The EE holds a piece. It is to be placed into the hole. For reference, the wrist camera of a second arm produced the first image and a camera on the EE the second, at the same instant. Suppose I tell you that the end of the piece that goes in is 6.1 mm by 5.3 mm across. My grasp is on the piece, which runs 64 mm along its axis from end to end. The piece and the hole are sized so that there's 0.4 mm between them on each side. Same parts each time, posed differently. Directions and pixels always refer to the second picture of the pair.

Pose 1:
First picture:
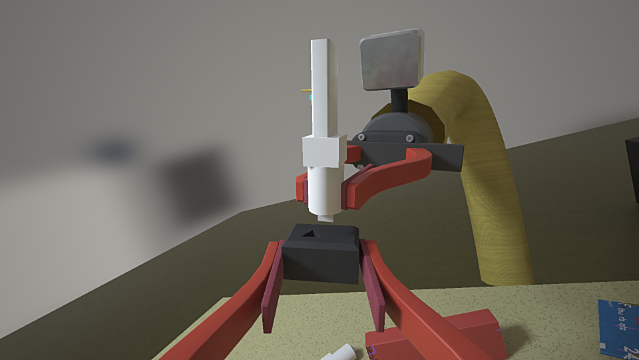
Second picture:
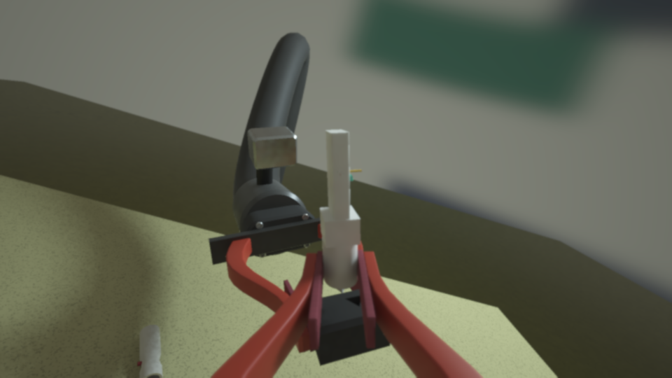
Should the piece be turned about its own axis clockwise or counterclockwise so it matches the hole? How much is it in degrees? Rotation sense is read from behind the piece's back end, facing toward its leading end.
counterclockwise, 8.1 degrees
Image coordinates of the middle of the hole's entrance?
(355, 299)

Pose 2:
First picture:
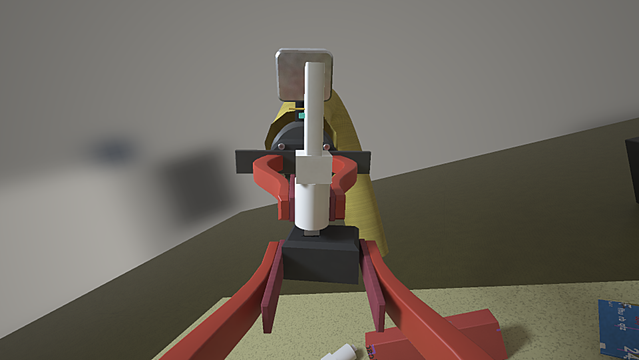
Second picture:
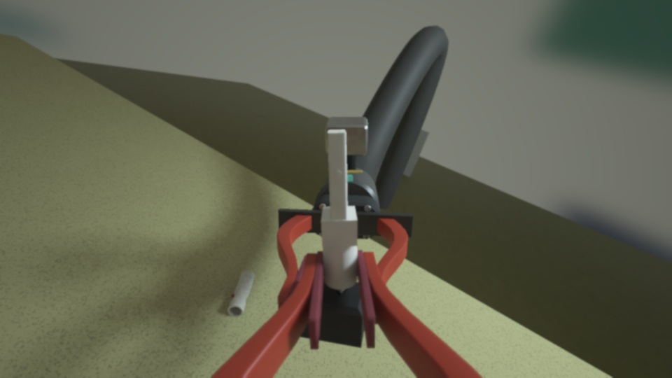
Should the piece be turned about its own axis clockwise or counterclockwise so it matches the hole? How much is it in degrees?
clockwise, 12.5 degrees
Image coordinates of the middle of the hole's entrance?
(341, 289)

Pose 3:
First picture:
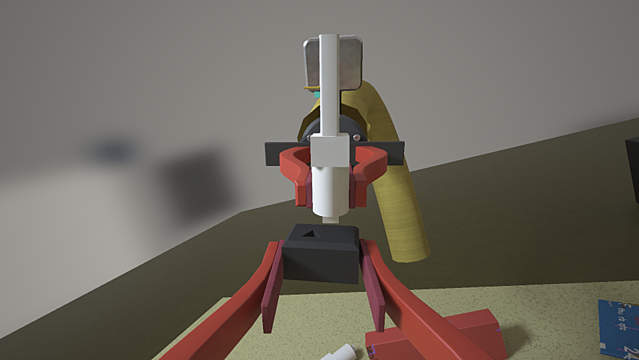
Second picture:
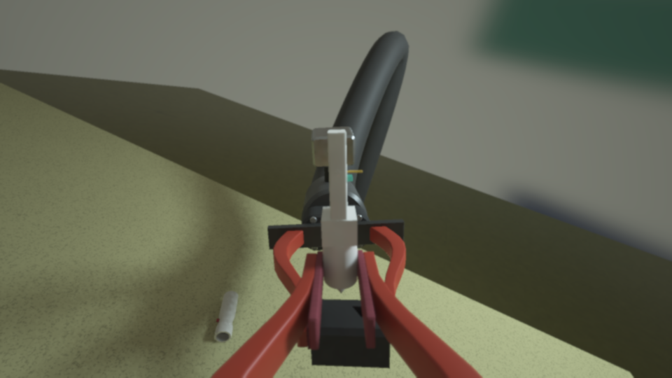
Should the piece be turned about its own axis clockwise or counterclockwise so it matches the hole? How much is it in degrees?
clockwise, 4.2 degrees
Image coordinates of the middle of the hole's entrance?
(361, 309)

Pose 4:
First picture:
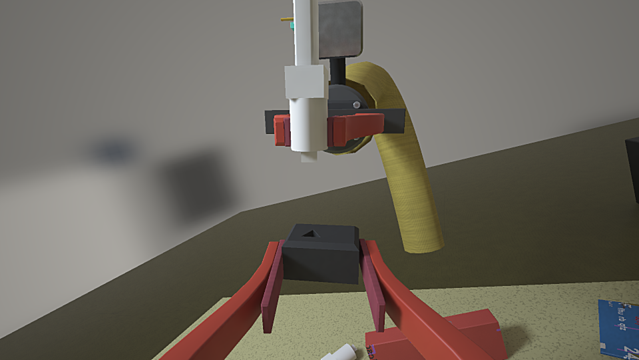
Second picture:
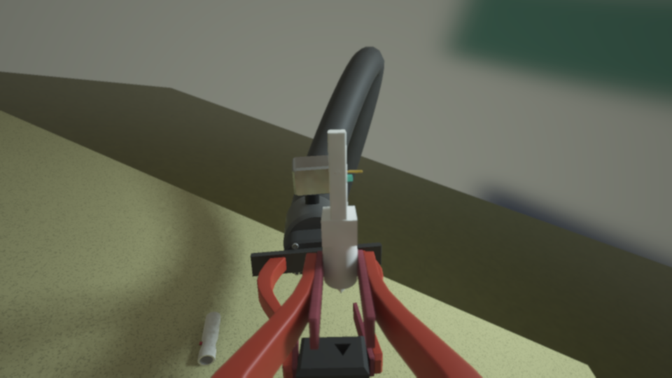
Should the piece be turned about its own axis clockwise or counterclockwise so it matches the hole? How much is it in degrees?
0.0 degrees
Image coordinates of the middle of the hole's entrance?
(342, 347)
